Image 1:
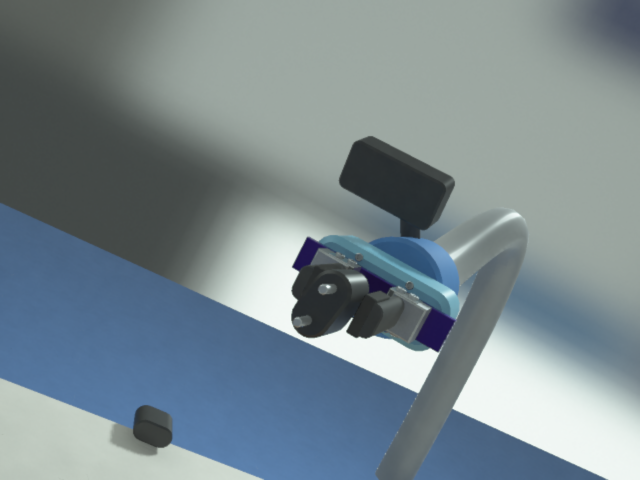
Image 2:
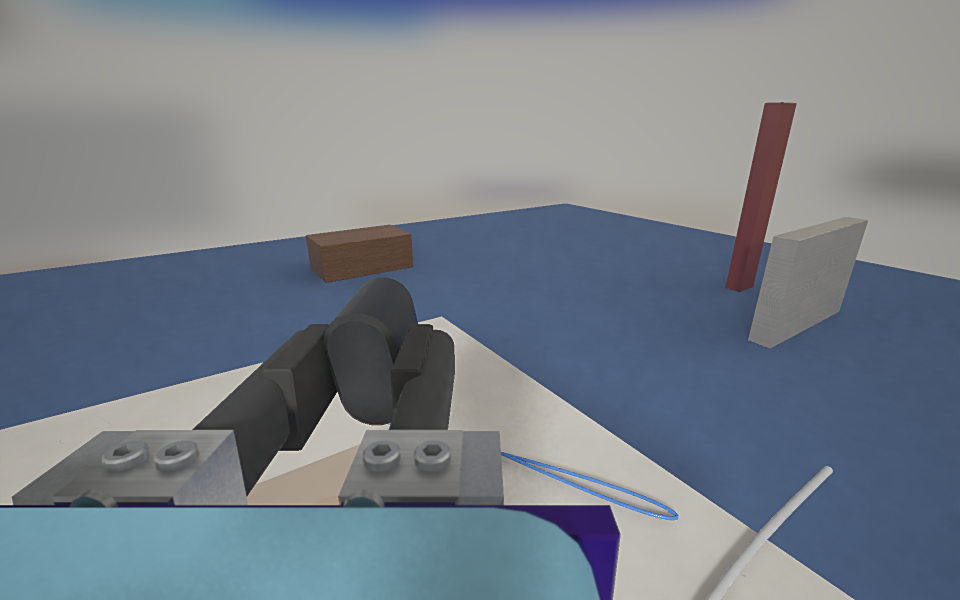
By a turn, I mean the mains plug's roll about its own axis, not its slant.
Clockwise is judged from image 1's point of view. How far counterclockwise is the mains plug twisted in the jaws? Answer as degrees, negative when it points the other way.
-10
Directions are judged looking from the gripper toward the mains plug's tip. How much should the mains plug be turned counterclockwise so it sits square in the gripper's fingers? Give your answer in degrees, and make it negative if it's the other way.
-10
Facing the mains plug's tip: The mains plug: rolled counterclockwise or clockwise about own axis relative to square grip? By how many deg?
10° clockwise
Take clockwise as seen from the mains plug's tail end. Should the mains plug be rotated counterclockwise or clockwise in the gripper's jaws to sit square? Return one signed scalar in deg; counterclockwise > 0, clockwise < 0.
-10
